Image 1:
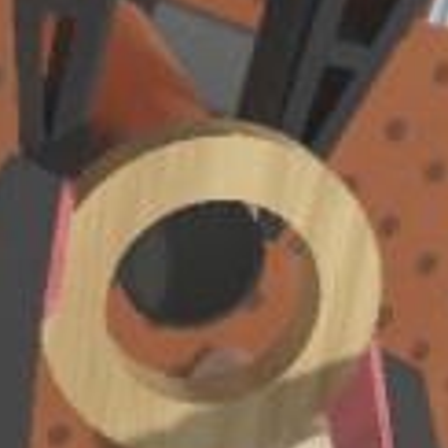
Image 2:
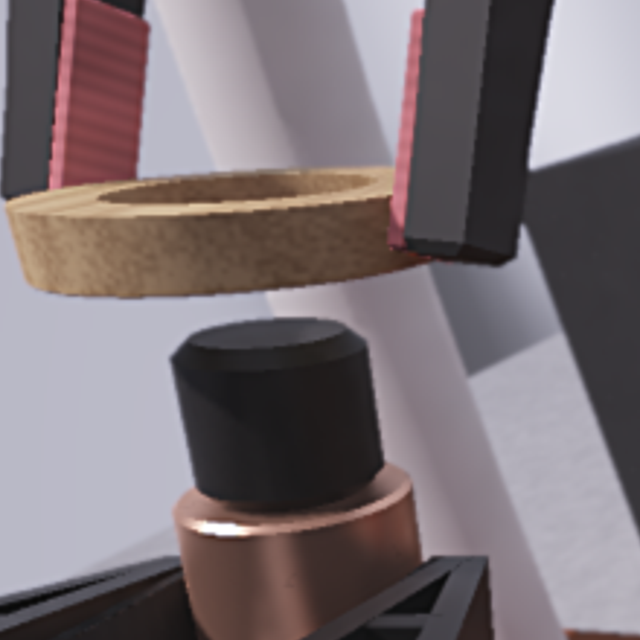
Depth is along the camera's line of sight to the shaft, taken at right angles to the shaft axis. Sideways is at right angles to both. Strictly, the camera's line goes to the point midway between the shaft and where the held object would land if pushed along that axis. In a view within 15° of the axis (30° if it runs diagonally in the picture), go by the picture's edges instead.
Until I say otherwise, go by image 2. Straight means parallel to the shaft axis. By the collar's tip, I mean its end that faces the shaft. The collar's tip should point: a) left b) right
a
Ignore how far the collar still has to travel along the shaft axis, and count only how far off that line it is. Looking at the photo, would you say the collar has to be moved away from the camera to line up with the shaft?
Yes
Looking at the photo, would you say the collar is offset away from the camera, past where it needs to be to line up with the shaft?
No
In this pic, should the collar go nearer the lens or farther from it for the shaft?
Farther
